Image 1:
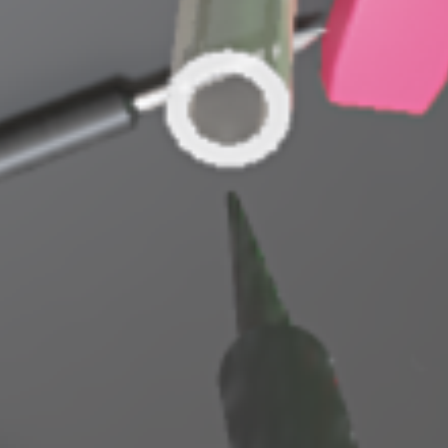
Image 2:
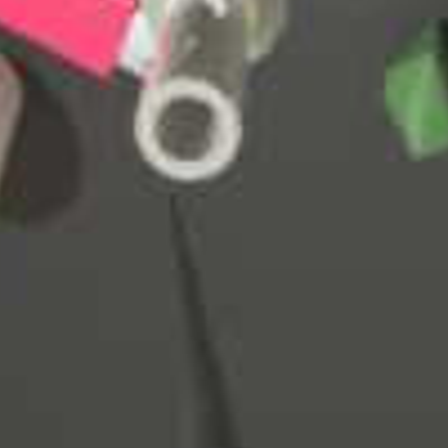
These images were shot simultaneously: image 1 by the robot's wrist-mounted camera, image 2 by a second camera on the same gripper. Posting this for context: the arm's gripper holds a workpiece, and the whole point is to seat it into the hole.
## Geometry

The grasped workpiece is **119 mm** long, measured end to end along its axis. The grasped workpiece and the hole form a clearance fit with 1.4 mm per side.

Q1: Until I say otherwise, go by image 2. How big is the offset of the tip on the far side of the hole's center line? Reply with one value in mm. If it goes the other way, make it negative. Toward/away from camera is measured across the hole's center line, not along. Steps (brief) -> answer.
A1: Image 2: tip at (170, 197), hole at (187, 129)
Image 1: tip at (231, 196), hole at (228, 109)
Let g be the gap along the axis, d the offset away from image 2's camera, and s the offset to the right in image 2
s ≈ -0.4 mm
In image 2 it looks 7.7 mm out along the axis: 0.34 g + 0.94 d = 7.7
In image 1 it looks 8.4 mm out along the axis: 0.41 g - 0.04 d - 0.91 s = 8.4
Solving: g = 19.7 mm, d = 1.1 mm
So: 1.1
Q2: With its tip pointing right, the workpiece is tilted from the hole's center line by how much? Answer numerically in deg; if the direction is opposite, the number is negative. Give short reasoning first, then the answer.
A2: Tip at (170, 197)
30 mm back along its center line: (195, 343)
If it were straight, that would be at (147, 310)
The difference has a component of 53.4 px right
At about 9.99 px/mm, that's 53.4 / 9.99 = 5.3 mm
Its back end leans asin(5.3 / 30) = 10° that way, so its tip points left
So: -10
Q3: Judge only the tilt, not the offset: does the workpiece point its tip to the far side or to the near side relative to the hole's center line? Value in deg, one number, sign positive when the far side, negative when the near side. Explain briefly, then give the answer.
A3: Tip at (170, 197)
30 mm back along its center line: (195, 343)
If it were straight, that would be at (147, 310)
The difference has a component of 25.1 px to the far side
At about 8.99 px/mm, that's 25.1 / 8.99 = 2.8 mm
Its back end leans asin(2.8 / 30) = 5° that way, so its tip points to the near side
So: -5
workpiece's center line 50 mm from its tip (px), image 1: (272, 364)
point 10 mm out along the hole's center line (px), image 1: (224, 150)
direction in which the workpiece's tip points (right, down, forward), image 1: [-0.10, -0.35, 0.93]
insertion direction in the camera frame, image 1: [0.01, -0.51, 0.86]
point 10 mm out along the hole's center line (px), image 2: (181, 158)
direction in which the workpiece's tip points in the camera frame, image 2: [-0.14, -0.66, 0.74]
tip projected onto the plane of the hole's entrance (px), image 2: (182, 137)
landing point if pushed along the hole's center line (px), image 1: (238, 113)
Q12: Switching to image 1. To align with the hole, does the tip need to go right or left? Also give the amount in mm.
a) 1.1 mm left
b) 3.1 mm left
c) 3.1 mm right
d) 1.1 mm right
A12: a
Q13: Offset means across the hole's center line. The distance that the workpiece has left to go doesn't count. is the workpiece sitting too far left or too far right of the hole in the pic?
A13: too far right
